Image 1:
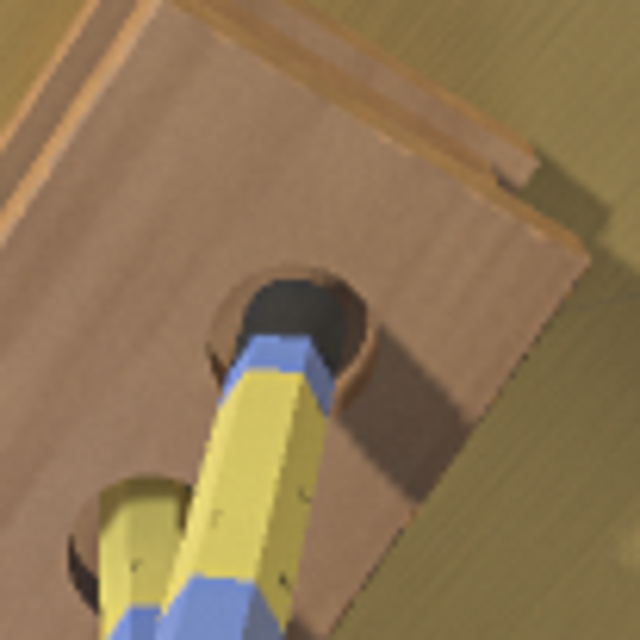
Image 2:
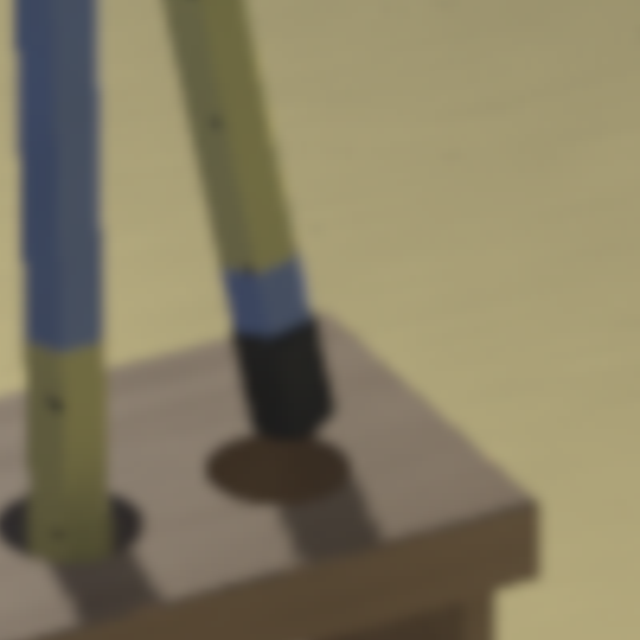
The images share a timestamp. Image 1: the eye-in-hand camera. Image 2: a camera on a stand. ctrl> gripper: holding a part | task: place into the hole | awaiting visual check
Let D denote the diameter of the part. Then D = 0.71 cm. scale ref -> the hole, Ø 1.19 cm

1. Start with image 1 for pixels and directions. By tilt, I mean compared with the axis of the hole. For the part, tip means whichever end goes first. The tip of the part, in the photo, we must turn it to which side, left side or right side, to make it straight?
left

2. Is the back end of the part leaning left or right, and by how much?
Left, 9°

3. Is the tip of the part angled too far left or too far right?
Too far right

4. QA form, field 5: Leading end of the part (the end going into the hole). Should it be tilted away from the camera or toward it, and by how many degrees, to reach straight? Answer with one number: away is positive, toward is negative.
4°

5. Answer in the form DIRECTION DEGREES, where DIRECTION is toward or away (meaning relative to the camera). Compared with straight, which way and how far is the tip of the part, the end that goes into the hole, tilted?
toward 4

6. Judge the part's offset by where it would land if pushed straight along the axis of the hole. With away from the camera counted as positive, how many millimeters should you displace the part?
2.6 mm

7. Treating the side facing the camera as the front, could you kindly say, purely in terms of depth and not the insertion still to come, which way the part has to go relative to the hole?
Toward the back

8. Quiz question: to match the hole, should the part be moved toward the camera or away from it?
Away from it
